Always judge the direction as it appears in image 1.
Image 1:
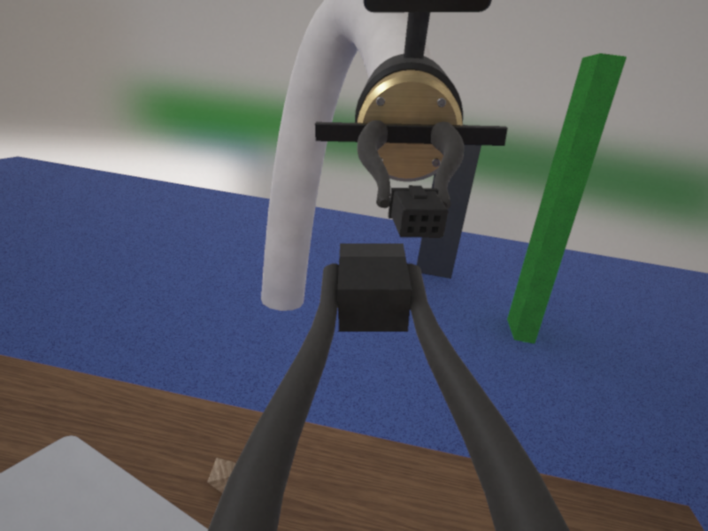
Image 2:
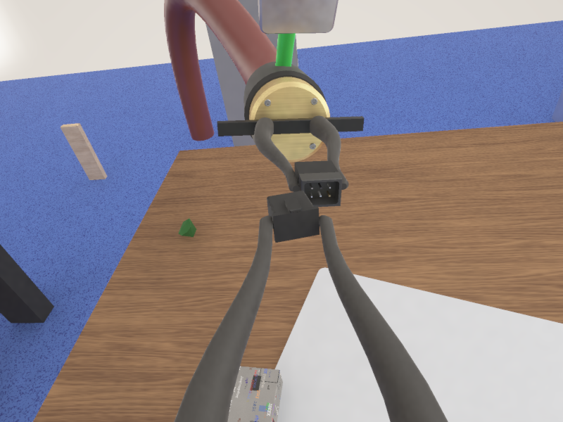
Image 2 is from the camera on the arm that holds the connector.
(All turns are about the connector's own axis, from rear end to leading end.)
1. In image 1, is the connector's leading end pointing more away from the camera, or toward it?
toward

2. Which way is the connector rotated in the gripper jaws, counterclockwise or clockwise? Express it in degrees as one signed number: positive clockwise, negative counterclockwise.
+4
